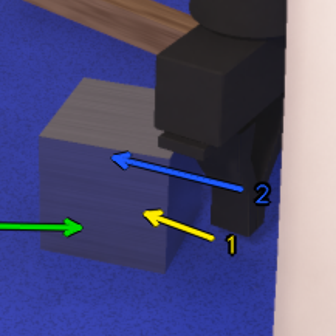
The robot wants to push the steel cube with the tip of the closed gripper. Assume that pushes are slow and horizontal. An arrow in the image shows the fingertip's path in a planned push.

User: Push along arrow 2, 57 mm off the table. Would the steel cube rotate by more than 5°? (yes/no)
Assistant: yes

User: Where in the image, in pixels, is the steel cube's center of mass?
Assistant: [123, 173]

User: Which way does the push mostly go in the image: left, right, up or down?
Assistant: left
